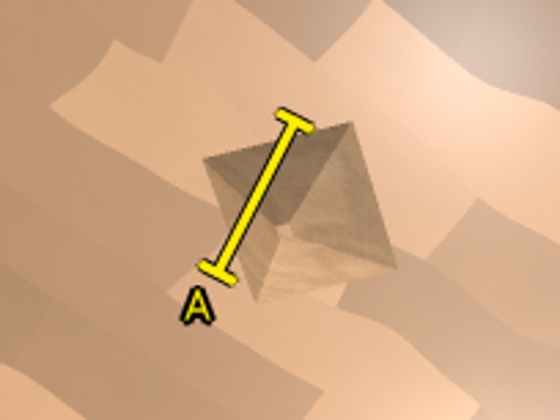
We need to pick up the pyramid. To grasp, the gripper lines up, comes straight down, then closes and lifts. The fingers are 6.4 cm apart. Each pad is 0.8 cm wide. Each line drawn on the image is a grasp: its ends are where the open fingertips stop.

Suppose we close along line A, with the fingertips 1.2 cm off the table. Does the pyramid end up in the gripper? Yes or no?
No
